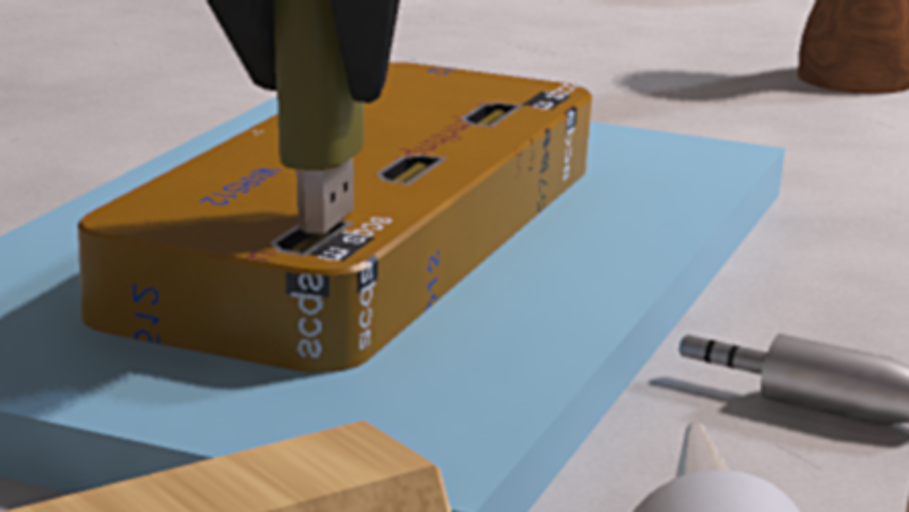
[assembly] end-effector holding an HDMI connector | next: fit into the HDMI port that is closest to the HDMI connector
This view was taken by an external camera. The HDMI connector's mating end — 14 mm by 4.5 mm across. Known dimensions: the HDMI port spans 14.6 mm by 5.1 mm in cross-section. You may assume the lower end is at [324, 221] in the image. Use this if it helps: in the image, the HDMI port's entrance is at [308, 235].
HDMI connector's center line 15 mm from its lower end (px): [321, 113]
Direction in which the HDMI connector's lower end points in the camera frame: [0.02, 0.91, 0.41]
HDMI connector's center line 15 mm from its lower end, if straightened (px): [326, 114]
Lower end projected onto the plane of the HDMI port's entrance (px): [324, 225]
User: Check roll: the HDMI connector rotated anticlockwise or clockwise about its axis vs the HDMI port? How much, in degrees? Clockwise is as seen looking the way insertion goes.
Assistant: 7.1° anticlockwise
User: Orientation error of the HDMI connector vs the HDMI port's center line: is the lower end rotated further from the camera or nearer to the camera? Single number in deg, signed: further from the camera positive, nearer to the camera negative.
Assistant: -3.9
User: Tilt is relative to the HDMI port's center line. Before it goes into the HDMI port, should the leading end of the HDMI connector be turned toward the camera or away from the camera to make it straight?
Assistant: away
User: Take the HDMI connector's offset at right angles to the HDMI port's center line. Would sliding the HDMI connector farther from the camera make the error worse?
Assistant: Yes
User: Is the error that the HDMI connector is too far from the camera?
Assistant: Yes
